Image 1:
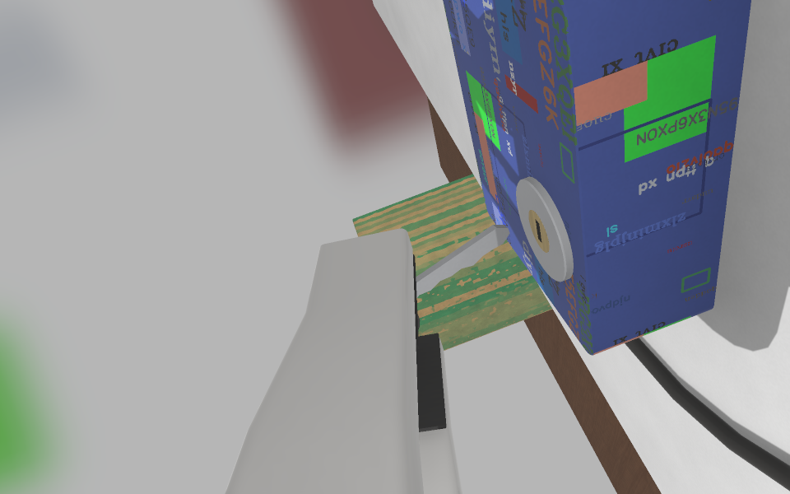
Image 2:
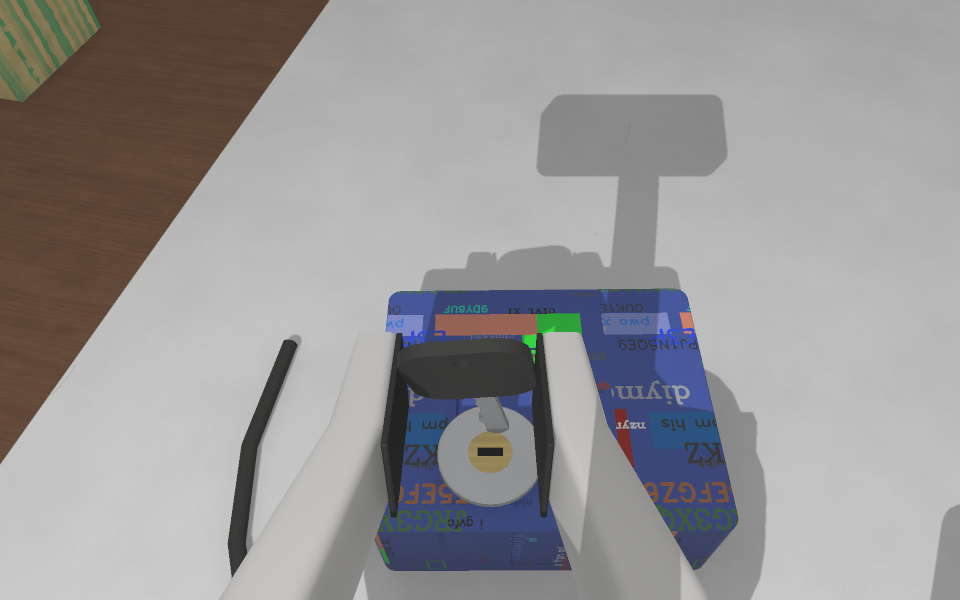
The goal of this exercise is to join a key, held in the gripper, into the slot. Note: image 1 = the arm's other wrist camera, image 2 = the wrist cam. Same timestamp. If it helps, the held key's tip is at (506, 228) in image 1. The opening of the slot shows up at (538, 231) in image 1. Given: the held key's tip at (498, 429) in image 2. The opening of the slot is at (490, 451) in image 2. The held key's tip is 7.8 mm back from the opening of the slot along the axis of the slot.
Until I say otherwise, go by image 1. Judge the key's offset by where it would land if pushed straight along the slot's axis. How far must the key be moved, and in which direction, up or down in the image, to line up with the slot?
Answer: 3.7 mm down
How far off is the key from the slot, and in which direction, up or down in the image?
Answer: 3.7 mm up
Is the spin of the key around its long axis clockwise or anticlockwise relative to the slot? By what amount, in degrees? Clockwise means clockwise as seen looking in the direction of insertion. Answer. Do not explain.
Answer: 0 deg
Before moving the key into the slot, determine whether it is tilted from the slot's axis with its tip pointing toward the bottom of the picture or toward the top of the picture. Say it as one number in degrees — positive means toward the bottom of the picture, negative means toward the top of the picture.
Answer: -13
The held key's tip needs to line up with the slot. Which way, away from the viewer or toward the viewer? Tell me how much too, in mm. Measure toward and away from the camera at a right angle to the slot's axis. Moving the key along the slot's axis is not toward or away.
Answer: 0.9 mm toward
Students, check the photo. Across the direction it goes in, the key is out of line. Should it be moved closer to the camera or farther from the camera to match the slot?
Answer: Closer
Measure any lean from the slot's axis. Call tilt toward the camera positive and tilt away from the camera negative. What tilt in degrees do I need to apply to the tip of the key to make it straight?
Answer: +3°
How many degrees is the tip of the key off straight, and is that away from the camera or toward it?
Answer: 3°, away from the camera
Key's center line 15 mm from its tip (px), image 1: (463, 258)
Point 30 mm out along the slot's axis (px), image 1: (438, 269)
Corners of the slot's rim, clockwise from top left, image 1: (535, 218), (539, 223), (542, 243), (538, 238)
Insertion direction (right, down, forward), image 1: [0.94, -0.35, 0.03]
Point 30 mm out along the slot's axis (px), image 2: (489, 401)
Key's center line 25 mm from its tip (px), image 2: (484, 402)
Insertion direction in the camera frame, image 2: [0.02, 0.60, 0.80]
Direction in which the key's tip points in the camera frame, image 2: [0.15, 0.43, 0.89]
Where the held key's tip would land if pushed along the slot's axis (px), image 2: (497, 441)
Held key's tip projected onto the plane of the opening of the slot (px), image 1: (533, 219)
